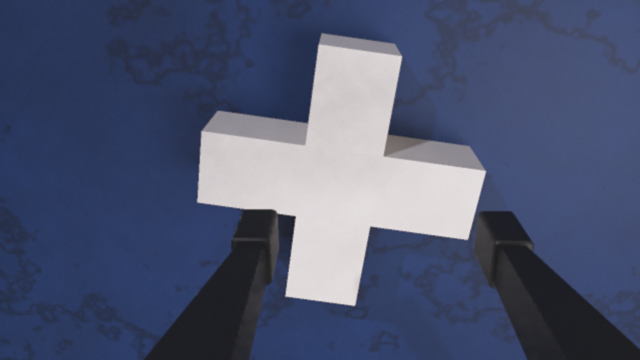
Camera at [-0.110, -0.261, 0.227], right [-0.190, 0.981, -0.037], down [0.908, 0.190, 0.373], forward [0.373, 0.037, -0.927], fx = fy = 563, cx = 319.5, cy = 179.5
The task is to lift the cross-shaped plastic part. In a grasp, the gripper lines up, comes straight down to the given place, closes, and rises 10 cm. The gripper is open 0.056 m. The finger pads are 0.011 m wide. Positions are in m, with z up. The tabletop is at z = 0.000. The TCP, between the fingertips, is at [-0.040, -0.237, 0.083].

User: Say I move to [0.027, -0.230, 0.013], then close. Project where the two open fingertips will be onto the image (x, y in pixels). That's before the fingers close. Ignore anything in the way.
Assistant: [286, 291] and [412, 293]

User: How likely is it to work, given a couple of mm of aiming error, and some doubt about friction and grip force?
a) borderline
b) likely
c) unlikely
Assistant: c

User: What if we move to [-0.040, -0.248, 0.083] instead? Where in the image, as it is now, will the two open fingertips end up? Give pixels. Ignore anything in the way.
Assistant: [240, 223] and [437, 225]

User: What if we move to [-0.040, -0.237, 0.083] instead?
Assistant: [278, 229] and [475, 231]
